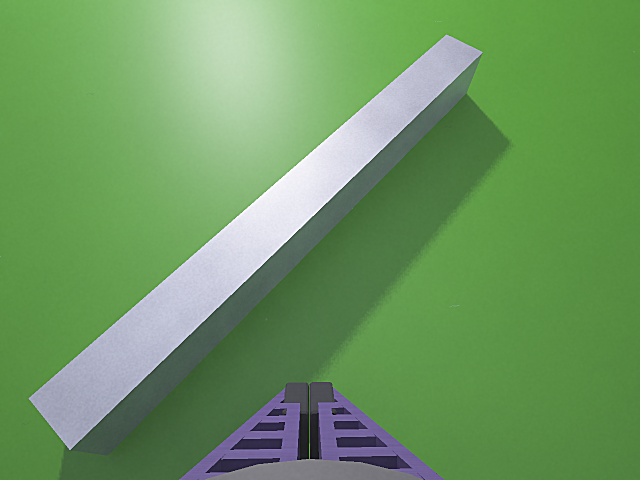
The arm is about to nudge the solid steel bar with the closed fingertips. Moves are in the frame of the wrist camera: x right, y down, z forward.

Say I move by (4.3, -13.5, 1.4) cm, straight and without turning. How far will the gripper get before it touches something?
All the way
